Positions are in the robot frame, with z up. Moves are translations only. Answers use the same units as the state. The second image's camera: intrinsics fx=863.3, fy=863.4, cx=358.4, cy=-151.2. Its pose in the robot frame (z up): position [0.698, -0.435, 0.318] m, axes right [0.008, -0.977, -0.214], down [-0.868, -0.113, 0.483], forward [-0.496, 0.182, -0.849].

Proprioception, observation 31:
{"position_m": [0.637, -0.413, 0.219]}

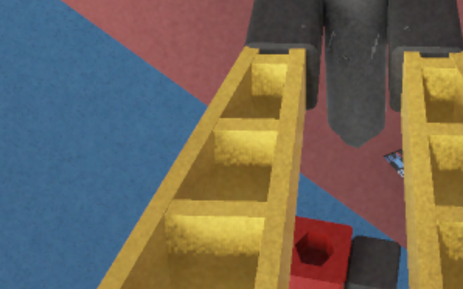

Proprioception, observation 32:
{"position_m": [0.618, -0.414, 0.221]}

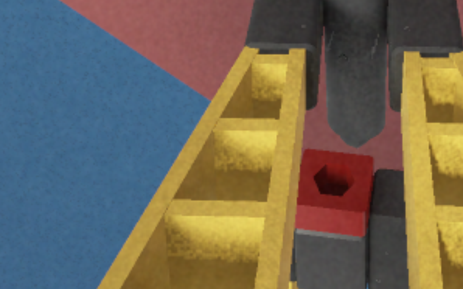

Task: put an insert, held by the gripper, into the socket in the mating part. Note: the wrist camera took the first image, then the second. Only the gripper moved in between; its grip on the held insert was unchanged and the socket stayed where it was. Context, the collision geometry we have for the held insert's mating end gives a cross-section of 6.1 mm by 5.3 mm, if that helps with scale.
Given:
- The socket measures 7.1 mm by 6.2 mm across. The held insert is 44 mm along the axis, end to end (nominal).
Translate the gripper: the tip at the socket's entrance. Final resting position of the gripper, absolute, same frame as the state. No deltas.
[0.608, -0.410, 0.221]
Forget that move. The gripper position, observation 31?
[0.637, -0.413, 0.219]
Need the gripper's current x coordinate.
0.618 m
